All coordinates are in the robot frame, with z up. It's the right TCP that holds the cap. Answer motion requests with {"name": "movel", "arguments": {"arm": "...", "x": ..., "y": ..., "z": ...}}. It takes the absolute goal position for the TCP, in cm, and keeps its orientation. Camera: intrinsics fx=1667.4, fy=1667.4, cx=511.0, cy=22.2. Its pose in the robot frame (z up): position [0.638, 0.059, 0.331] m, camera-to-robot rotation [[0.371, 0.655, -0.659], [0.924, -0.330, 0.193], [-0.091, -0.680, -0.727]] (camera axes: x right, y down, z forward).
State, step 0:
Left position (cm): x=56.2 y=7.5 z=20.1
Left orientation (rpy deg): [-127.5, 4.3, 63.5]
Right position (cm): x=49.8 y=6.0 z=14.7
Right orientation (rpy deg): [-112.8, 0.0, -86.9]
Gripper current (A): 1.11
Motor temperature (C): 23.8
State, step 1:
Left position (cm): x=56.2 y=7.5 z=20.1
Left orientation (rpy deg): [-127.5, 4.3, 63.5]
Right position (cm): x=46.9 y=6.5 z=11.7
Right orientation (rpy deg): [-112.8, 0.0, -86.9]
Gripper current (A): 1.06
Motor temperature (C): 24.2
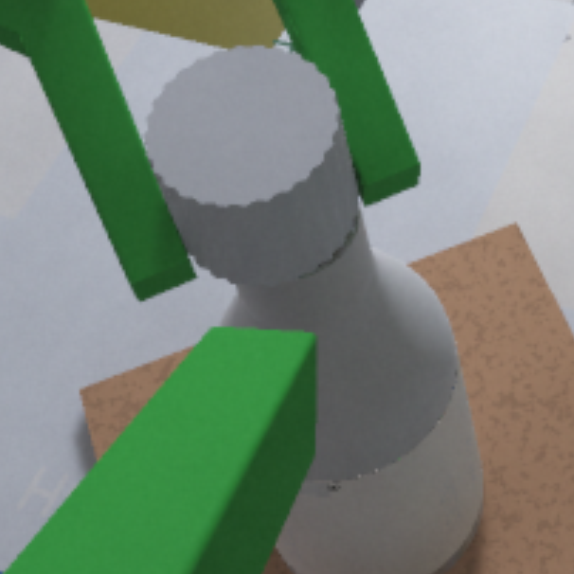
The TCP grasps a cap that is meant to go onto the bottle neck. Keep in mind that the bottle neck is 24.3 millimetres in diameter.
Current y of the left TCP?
7.5 cm
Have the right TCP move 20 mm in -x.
{"name": "movel", "arguments": {"arm": "right", "x": 44.9, "y": 6.5, "z": 11.7}}
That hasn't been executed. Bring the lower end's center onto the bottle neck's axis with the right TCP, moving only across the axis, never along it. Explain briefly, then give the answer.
Now at x=46.9 y=6.5 z=11.7
Move by x=-0.4 y=0.3 z=0.0
x: 46.9 - 0.4 = 46.5
y: 6.5 + 0.3 = 6.8
z: 11.7 + 0.0 = 11.7
Answer: {"name": "movel", "arguments": {"arm": "right", "x": 46.5, "y": 6.8, "z": 11.7}}
